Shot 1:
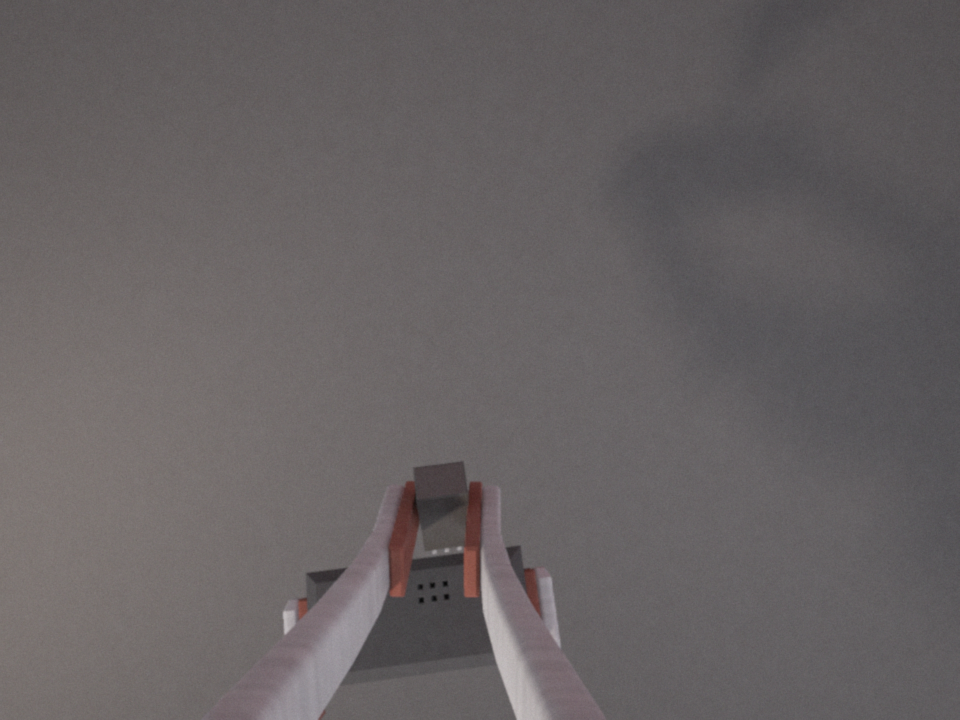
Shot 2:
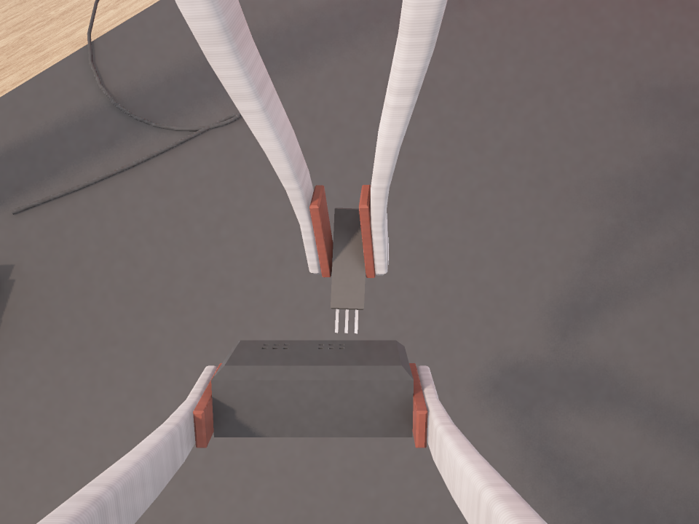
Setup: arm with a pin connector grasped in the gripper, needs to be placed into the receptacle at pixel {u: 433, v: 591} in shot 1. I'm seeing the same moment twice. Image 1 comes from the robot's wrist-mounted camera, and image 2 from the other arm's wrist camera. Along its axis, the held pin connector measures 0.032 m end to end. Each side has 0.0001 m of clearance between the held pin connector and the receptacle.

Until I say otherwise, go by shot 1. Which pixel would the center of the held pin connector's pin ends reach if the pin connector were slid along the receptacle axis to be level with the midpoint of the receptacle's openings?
(446, 544)

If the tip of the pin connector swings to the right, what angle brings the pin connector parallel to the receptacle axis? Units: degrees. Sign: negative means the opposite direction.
0

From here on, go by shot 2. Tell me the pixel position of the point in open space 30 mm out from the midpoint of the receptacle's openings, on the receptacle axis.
(330, 225)

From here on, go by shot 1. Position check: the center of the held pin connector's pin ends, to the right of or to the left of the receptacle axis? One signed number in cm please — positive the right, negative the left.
0.24

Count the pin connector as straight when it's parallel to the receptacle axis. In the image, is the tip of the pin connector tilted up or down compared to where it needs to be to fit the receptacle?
down

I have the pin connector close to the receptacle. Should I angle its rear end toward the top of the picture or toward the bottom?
Bottom

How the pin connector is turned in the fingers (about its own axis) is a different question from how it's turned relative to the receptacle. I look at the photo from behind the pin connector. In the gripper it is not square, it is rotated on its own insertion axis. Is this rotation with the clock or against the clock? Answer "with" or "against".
against

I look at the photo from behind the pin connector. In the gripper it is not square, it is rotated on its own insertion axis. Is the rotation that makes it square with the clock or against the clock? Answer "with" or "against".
with

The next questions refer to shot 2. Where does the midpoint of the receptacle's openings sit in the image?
(331, 346)

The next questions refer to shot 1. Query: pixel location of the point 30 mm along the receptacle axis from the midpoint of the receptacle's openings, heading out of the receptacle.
(422, 588)

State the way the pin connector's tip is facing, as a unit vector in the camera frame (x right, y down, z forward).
[-0.02, 0.54, 0.84]

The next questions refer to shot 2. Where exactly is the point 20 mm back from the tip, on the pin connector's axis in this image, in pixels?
(349, 256)

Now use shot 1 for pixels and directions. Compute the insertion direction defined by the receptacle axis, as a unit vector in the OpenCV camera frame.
[-0.01, 0.32, 0.95]

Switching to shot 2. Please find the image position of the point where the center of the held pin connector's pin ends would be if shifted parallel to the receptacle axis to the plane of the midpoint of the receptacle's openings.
(346, 334)

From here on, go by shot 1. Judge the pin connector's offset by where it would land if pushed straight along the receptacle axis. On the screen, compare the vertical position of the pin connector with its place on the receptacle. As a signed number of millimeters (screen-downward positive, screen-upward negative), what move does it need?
+9.2 mm

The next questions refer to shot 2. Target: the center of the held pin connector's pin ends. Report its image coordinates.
(346, 332)

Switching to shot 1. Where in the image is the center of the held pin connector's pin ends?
(446, 544)

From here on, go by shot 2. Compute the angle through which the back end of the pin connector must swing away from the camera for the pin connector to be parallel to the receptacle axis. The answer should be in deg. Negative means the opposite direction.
-14

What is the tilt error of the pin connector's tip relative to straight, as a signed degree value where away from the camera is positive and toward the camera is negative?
-14°

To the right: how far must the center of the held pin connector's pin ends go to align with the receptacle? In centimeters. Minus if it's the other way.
-0.38
